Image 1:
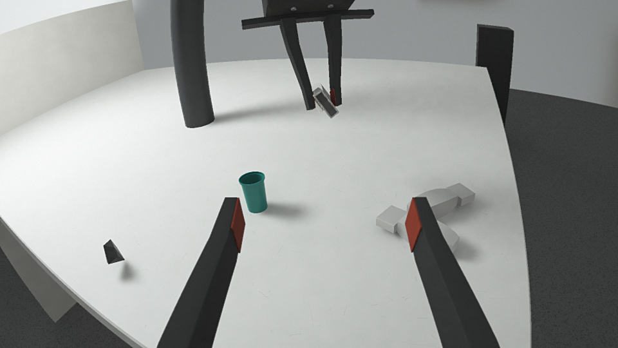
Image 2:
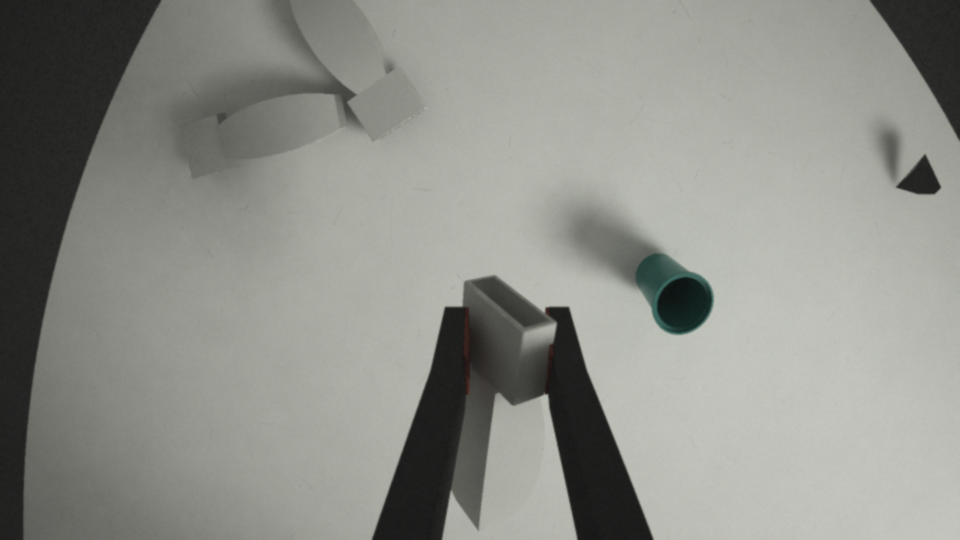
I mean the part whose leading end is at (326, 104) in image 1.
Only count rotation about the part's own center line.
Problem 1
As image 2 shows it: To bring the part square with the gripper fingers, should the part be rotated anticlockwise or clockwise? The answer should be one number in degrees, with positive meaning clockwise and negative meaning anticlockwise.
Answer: 32.0
